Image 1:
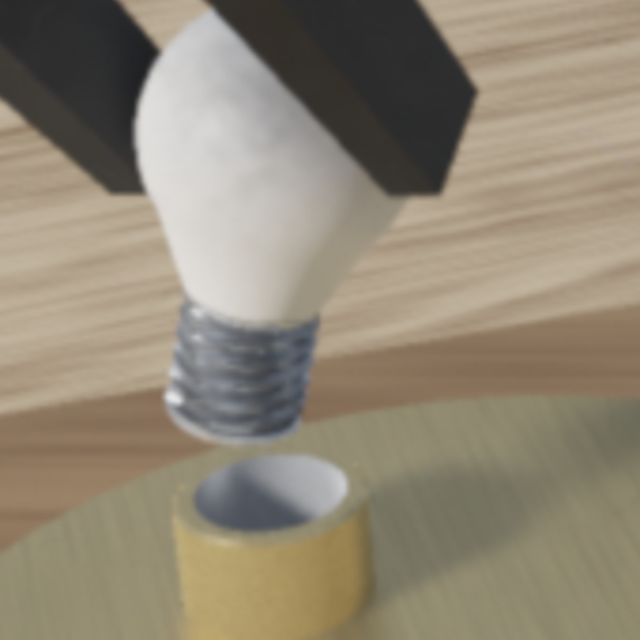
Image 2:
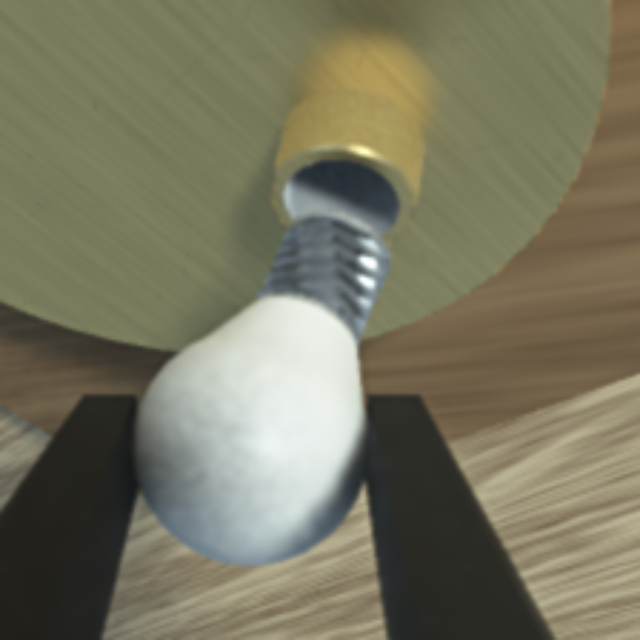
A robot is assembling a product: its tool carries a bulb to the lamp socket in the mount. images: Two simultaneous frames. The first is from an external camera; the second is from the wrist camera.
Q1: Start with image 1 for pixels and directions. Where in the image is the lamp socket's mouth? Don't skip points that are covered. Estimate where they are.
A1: (269, 492)

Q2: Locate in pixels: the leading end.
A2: (233, 415)

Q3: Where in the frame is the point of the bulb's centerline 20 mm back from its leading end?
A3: (269, 203)

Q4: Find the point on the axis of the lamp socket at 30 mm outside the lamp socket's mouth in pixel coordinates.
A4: (236, 176)

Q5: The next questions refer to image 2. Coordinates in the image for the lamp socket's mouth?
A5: (341, 203)

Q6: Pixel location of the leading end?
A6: (341, 243)

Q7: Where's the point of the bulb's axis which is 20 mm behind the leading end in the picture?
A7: (274, 395)

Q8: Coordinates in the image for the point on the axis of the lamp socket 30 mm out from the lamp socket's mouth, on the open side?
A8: (301, 414)

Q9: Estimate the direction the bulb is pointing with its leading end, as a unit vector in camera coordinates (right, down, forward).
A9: [0.36, -0.84, 0.41]

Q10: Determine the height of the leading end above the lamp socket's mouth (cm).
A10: 0.86

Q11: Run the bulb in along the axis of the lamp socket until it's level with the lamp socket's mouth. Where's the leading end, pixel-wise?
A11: (351, 187)

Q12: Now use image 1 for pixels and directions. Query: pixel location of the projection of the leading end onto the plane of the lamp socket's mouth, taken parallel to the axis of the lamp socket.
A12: (243, 504)

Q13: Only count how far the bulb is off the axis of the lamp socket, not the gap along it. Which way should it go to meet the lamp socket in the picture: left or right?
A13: Right

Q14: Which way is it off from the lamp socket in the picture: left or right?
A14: Left

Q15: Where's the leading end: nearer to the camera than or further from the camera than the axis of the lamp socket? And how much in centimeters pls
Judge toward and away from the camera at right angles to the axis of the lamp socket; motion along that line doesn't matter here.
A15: 0.15 cm nearer

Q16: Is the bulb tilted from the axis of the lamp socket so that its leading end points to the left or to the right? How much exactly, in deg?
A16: 14 degrees left

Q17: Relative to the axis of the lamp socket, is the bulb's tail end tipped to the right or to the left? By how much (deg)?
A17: 14 degrees right

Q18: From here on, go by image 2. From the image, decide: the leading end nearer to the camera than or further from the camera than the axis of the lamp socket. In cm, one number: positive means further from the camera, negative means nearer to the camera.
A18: -0.27

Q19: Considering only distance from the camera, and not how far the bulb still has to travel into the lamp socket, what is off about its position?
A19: It is too close to the camera
